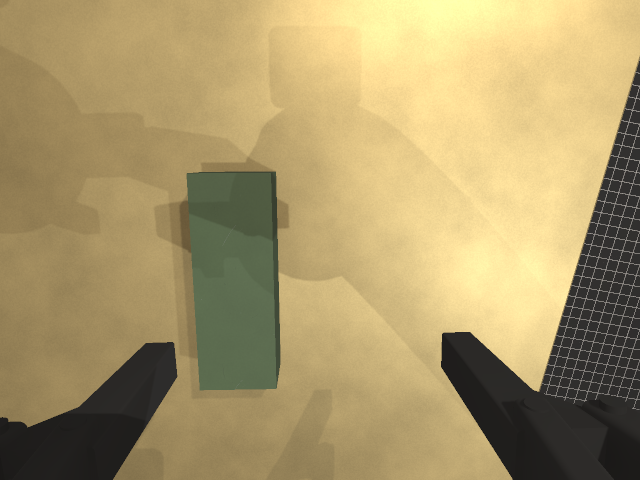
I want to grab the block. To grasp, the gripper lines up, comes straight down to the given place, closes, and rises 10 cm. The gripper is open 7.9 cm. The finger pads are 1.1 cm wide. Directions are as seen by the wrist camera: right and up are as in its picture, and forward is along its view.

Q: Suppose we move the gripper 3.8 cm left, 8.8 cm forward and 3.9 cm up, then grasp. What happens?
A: It's held firmly, and lifts cleanly.

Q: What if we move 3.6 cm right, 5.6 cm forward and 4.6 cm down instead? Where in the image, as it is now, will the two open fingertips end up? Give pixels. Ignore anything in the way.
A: (304, 431) and (487, 424)

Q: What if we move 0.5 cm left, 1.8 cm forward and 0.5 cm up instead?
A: (179, 331) and (411, 323)

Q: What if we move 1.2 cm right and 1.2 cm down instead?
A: (215, 402) and (481, 392)

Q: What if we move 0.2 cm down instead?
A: (175, 366) and (441, 356)

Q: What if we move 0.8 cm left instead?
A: (150, 360) and (415, 350)

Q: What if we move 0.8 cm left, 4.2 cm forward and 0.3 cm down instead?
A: (192, 338) and (391, 331)

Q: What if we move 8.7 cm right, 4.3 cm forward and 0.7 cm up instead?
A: (432, 310) and (628, 304)
